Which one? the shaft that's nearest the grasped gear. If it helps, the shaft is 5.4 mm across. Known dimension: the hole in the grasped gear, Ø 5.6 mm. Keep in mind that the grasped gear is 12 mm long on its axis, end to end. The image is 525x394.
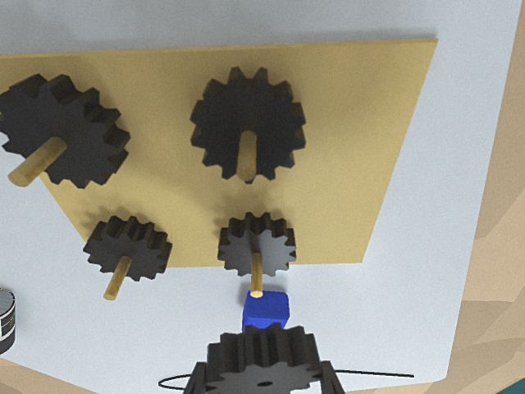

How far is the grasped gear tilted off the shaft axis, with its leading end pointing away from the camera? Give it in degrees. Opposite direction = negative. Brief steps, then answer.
Leading end at [261, 347]
10 mm back along its center line: [264, 378]
If it were straight, that would be at [261, 378]
The difference has a component of 0.0 px further from the camera
At about 0.93 px/mm, that's 0.0 / 0.93 = 0.0 mm
Its rear end leans asin(0.0 / 10) = 0° that way
Answer: 0
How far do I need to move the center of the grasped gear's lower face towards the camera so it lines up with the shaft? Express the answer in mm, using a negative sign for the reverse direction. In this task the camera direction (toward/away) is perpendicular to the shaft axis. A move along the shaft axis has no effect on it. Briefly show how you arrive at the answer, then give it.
Leading end at [261, 347], shaft at [256, 294]
Gap along the axis ≈ 23.6 mm
Pushed straight on, it lands at [261, 289]
Its miss has a component of 4.4 px nearer to the camera
Scale that way ≈ 1.19 px/mm
Offset = 4.4 / 1.19 = 3.7 mm
Answer: -3.7
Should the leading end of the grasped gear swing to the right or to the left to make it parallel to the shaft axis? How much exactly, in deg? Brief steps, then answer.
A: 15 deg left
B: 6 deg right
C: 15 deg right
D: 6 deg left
Leading end at [261, 347]
10 mm back along its center line: [264, 378]
If it were straight, that would be at [261, 378]
The difference has a component of 2.8 px to the right
At about 2.89 px/mm, that's 2.8 / 2.89 = 1.0 mm
Its rear end leans asin(1.0 / 10) = 6° that way, so its leading end points to the left
Answer: B
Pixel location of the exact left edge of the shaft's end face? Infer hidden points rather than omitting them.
[250, 294]
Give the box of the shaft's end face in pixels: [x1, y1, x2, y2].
[250, 291, 262, 297]
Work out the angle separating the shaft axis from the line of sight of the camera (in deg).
60
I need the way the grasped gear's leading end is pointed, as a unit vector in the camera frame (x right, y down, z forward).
[-0.10, -0.65, 0.75]
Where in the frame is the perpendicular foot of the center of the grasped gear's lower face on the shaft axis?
[256, 351]
